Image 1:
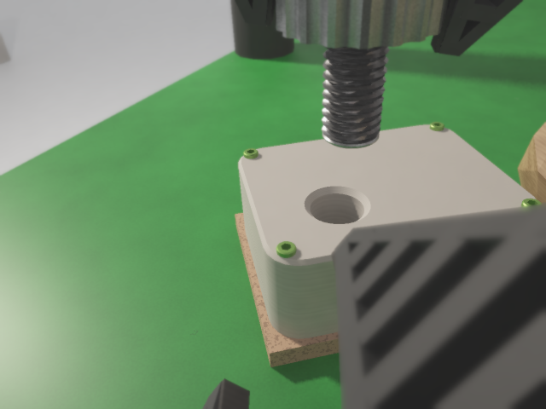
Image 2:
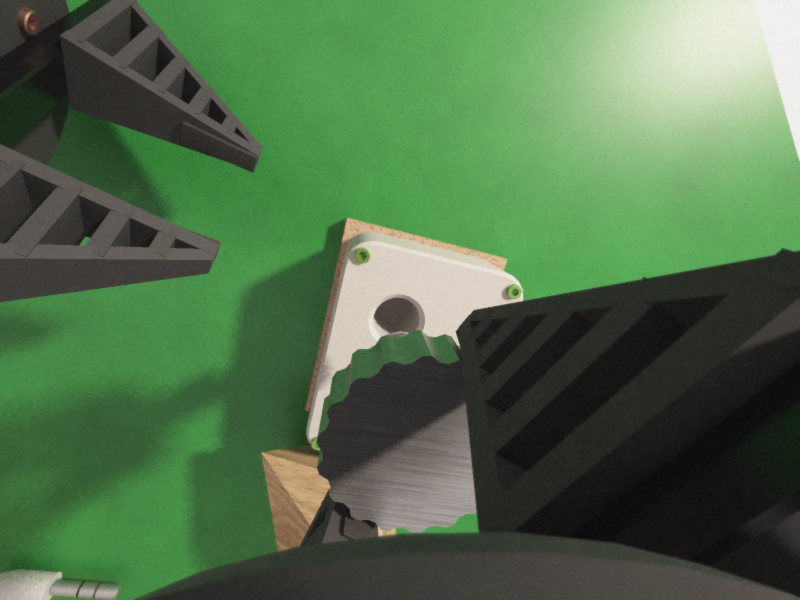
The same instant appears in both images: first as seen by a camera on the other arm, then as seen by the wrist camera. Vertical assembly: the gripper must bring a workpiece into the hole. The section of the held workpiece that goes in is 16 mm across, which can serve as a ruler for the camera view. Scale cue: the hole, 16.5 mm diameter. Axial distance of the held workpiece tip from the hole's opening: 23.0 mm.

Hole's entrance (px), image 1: (337, 204)
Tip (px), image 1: (350, 136)
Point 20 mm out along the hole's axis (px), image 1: (339, 145)
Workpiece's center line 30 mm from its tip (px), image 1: (357, 21)
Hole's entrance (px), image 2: (396, 321)
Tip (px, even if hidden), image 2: (399, 355)
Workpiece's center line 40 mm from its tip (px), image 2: (420, 445)
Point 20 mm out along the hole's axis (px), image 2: (403, 344)
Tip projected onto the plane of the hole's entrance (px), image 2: (392, 327)
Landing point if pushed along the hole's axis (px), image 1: (346, 204)
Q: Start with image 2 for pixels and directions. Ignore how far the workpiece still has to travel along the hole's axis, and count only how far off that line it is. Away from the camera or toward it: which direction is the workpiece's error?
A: Away from the camera.
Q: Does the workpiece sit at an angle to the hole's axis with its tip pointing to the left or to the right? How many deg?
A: 0°
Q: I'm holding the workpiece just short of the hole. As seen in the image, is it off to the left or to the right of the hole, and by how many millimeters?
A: To the left, 2.1 mm
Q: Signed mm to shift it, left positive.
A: -2.1 mm
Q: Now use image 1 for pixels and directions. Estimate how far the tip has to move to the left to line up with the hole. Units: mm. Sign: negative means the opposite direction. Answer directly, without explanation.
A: 2.8
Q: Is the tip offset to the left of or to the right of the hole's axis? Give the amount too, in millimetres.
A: Right, 2.8 mm
